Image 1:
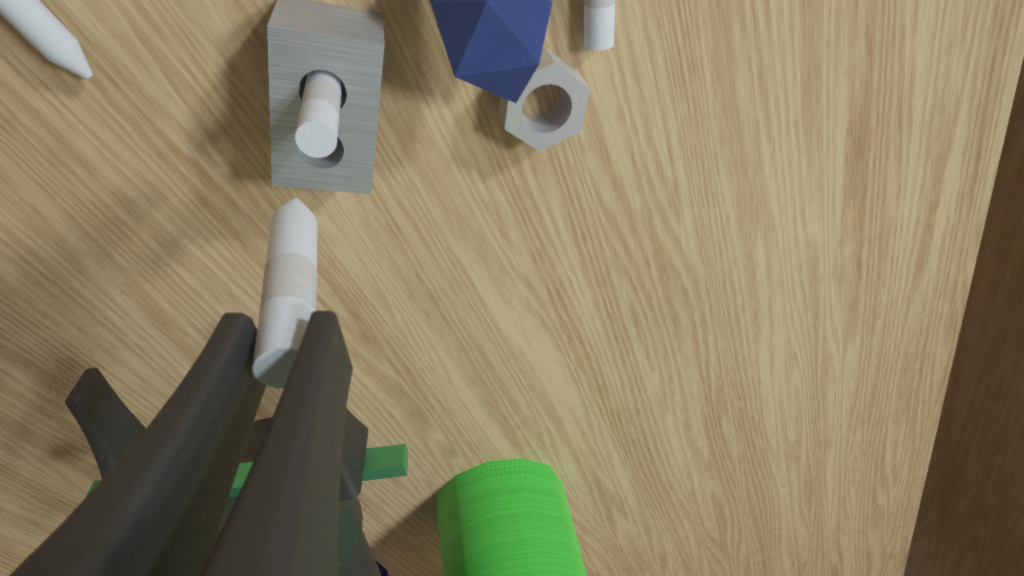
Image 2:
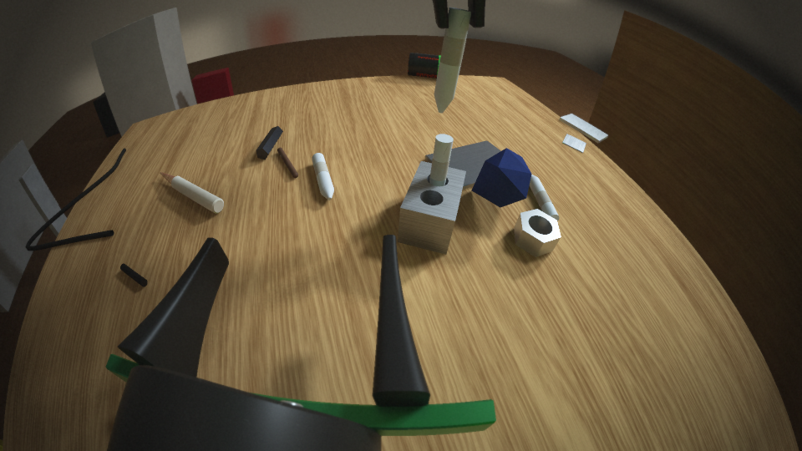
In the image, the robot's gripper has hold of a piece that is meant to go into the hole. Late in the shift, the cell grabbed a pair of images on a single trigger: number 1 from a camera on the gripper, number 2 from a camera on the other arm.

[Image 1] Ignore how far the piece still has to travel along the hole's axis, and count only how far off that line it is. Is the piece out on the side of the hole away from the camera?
No
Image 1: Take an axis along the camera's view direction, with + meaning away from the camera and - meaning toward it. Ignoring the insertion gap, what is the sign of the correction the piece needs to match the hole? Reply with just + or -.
+
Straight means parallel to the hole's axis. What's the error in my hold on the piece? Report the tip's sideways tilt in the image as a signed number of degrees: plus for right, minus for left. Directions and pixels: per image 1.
-2.9°
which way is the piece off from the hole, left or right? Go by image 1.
left
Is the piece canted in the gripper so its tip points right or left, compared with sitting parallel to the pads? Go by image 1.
Left
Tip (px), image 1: (295,202)
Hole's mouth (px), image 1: (321,149)
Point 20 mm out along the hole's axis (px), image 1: (316,185)
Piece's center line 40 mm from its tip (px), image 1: (287,326)
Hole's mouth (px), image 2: (431,197)
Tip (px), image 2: (440,112)
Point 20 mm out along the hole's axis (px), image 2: (436,166)
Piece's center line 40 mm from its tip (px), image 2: (456,31)
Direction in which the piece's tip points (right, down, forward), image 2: [-0.11, 0.69, 0.72]
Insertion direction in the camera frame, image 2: [-0.06, 0.70, 0.72]
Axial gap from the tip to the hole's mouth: 44.9 mm
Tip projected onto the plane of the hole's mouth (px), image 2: (430,185)
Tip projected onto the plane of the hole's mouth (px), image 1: (310,114)
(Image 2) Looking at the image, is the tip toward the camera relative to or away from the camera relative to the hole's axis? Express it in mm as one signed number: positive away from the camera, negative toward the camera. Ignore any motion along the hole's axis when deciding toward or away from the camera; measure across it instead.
+10.4
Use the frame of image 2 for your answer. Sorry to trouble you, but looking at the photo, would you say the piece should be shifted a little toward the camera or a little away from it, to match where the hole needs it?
toward
